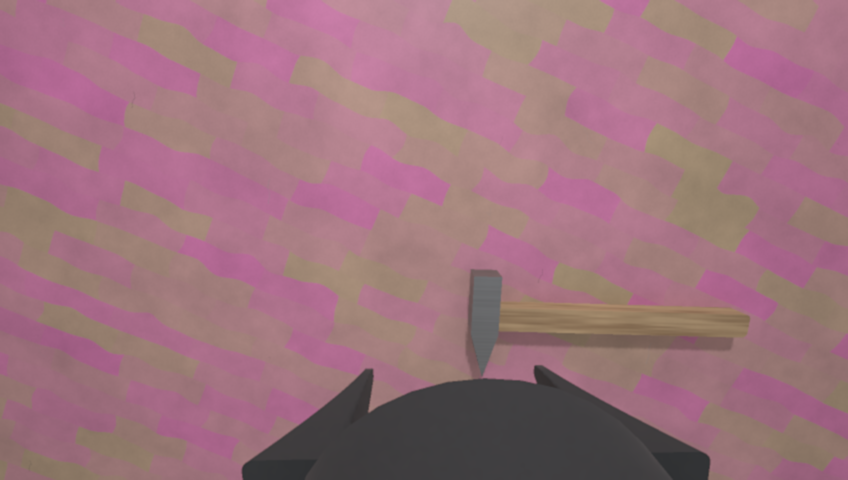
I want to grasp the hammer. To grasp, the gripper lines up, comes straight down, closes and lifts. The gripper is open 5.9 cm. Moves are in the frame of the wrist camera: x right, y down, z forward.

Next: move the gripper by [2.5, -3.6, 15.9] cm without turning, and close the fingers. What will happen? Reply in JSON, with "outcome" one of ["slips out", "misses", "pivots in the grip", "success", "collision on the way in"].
{"outcome": "misses"}
